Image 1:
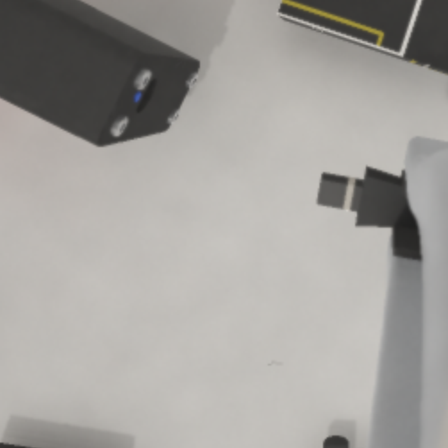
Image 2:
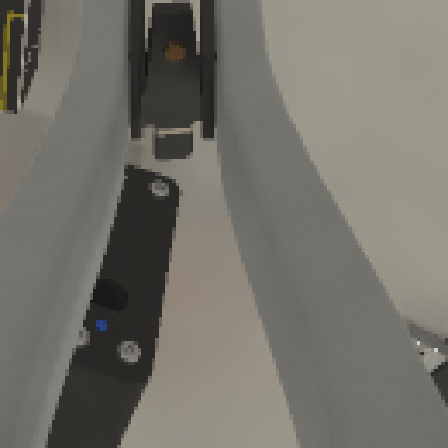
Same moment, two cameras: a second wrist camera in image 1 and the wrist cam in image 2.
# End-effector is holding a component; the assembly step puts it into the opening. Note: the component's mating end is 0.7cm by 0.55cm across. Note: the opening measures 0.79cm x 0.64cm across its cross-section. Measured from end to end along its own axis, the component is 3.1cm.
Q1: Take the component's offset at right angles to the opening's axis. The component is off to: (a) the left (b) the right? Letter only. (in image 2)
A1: b
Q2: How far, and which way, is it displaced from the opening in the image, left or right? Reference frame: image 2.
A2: 1.1 mm right
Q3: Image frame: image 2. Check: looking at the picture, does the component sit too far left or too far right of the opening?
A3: Too far right
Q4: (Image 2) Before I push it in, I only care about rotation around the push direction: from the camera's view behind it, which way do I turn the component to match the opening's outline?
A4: Clockwise
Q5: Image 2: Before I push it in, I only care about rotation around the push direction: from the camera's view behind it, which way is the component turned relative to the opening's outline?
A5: Counterclockwise
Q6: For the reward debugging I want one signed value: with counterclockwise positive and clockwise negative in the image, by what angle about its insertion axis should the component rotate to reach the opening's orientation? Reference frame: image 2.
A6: -16°
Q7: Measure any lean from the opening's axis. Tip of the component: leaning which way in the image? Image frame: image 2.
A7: Right
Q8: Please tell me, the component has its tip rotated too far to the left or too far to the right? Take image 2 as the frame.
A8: Too far to the right.
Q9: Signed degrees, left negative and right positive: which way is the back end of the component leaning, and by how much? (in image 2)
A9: -16°
